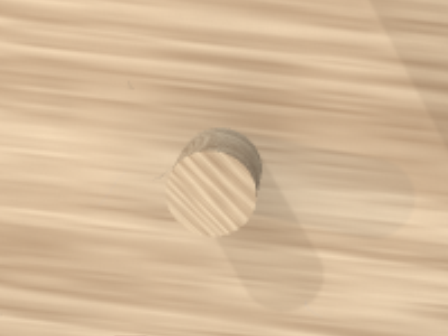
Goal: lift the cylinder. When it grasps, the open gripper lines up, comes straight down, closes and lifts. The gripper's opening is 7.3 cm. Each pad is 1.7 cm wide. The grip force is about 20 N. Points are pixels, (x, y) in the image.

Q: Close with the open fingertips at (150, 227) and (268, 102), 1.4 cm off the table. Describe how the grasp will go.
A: It's held firmly, and lifts cleanly.
